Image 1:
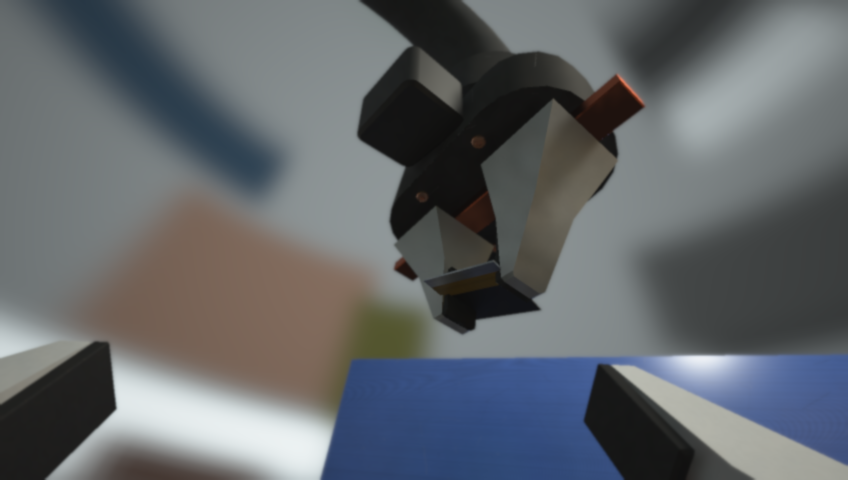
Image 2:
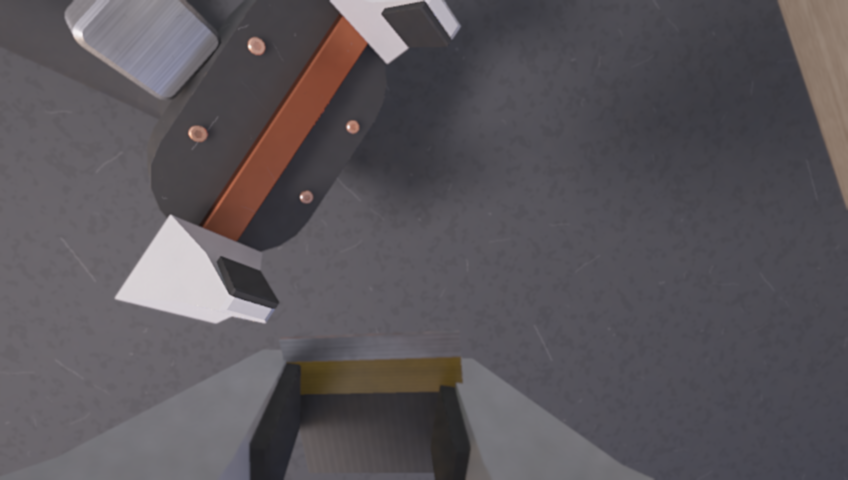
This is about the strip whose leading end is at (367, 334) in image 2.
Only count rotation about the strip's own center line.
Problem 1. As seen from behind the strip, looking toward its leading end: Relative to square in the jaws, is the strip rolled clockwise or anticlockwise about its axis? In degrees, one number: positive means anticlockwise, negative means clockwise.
10
